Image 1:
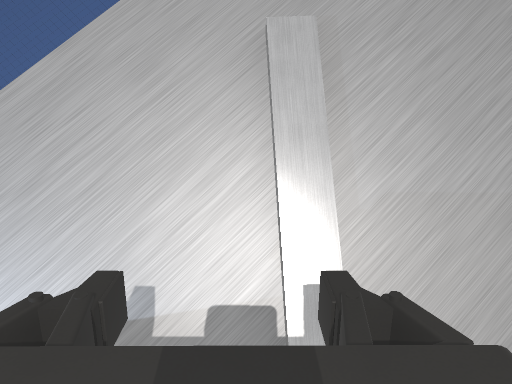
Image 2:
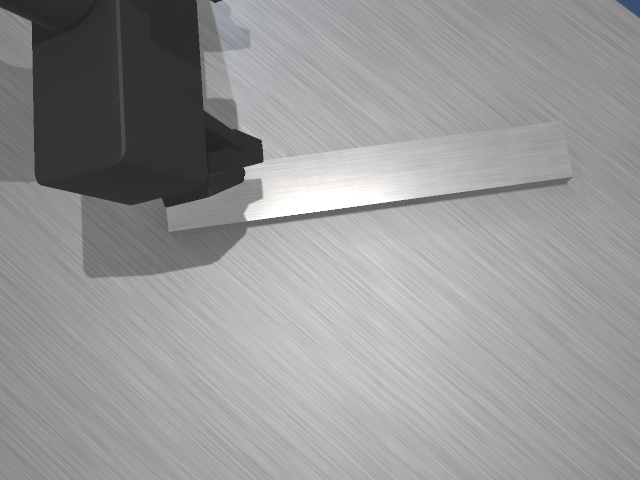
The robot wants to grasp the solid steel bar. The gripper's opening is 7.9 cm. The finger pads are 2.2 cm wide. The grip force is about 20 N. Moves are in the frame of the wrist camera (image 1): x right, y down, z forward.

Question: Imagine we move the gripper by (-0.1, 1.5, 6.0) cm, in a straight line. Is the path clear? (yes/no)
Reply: no

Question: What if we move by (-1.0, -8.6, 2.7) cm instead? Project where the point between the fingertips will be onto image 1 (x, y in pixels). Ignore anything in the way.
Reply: (207, 100)

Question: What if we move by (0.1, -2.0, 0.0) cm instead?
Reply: (225, 247)

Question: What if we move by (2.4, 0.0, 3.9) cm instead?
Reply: (275, 274)
